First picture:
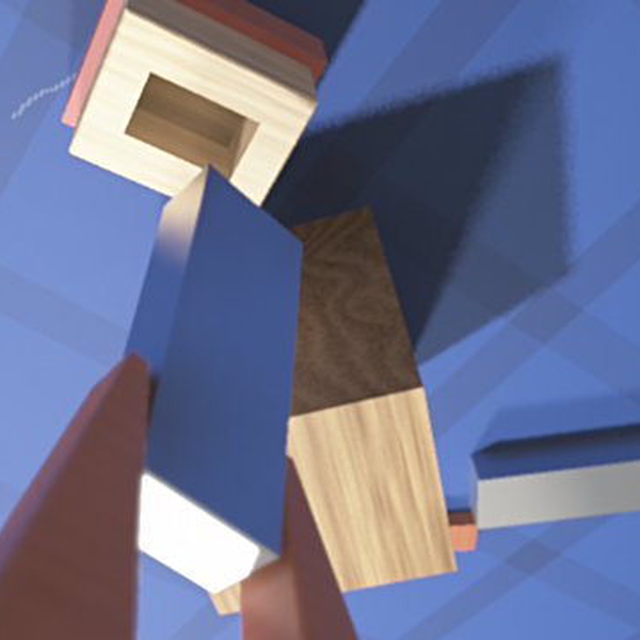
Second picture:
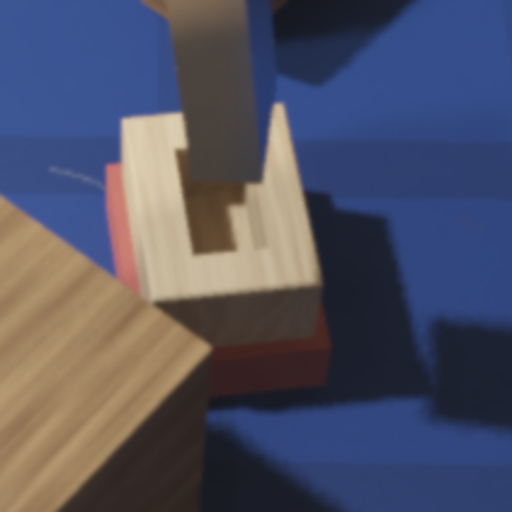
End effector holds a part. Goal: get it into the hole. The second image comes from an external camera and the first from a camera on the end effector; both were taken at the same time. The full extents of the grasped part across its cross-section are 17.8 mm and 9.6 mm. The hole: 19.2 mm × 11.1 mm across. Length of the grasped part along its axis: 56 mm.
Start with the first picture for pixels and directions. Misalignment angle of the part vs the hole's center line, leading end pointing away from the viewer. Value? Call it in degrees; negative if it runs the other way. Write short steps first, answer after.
If it were straight, the part would be seen about 29° from end-on
It's seen about 33° from end-on
Its tail end leans 33 - 29 = 4° away from the viewer, so its leading end points toward the viewer
Answer: -4

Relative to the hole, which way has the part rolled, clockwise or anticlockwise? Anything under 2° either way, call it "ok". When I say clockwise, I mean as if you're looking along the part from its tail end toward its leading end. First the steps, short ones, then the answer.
Across its leading end, its midline runs from (186, 184) to (278, 261)
Matched to the hole, that would run from (177, 196) to (289, 250)
So it's rolled about 16° clockwise
Answer: clockwise

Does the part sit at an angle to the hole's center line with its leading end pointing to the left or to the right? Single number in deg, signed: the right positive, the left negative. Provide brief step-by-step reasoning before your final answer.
Leading end at (233, 224)
50 mm back along its center line: (187, 493)
If it were straight, that would be at (249, 473)
The difference has a component of 63.0 px to the left
At about 9.9 px/mm, that's 63.0 / 9.9 = 6.4 mm
Its tail end leans asin(6.4 / 50) = 7° that way, so its leading end points to the right
Answer: 7

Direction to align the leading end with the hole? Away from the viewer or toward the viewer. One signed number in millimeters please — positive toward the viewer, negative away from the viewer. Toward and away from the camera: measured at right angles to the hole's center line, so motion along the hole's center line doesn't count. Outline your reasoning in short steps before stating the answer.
The first picture: leading end at (233, 224), hole at (191, 128)
The second picture: leading end at (235, 133), hole at (220, 197)
Let g be the gap along the axis, d the offset away from the first picture's camera, and s the offset to the right in the first picture
s ≈ 5.9 mm
In the first picture it looks 12.7 mm out along the axis: 0.4 g + 0.92 d - 0.05 s = 12.7
In the second picture it looks 8.8 mm out along the axis: 0.57 g - 0.53 d - 0.62 s = 8.8
Solving: g = 24.9 mm, d = 3.3 mm
Answer: 3.3

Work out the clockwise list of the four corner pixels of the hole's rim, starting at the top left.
(149, 70), (261, 123), (229, 181), (122, 133)

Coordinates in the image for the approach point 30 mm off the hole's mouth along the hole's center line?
(190, 221)

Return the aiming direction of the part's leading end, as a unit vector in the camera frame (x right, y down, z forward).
[0.12, -0.71, 0.70]

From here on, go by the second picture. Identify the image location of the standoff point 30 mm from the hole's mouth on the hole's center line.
(231, 69)

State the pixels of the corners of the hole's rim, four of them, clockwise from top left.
(173, 148), (247, 141), (268, 248), (192, 256)

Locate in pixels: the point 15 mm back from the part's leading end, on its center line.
(226, 57)

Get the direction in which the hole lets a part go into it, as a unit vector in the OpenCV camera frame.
[0.00, 0.58, 0.82]

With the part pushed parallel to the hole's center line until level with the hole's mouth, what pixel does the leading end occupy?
(225, 236)

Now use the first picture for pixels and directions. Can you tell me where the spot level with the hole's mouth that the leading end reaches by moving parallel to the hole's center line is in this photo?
(229, 147)
